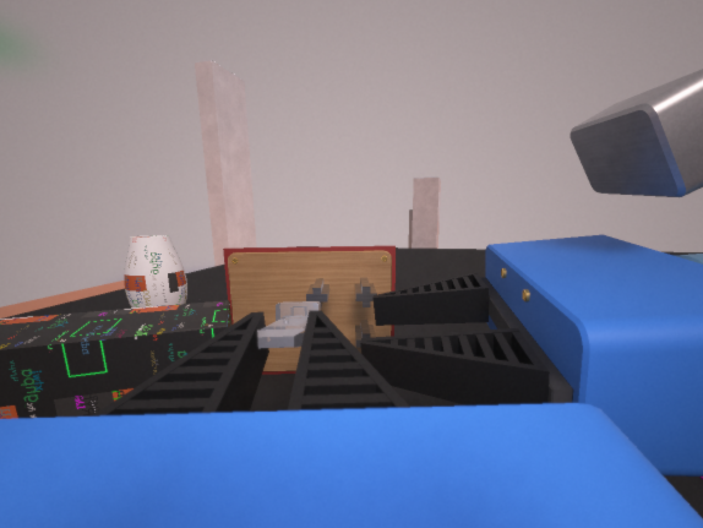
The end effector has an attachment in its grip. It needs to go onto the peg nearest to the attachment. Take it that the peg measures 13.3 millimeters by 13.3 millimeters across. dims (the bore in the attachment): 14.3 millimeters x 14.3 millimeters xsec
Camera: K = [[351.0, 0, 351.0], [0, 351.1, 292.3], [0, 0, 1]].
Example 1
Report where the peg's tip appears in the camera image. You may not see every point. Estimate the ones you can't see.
(316,298)

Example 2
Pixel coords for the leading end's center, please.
(300,321)

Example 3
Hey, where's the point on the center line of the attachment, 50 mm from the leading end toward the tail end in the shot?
(281,338)

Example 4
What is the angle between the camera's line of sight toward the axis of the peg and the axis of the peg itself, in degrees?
15°

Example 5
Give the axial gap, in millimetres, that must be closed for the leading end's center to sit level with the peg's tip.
Hard to tell when looking along the axis: probably 40 to 63 mm. A side view would help.

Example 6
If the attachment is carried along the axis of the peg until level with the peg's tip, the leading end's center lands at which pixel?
(312,293)

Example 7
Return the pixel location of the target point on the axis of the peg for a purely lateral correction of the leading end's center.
(307,328)

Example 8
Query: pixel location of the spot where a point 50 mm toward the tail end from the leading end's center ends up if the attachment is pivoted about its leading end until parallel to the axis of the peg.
(281,369)

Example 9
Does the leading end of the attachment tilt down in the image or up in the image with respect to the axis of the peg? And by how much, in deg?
Down, 12°

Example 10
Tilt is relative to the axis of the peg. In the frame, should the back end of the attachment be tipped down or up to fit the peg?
down

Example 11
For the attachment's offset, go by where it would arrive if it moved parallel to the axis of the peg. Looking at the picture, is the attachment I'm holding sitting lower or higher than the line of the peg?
higher

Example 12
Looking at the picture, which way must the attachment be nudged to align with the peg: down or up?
Down
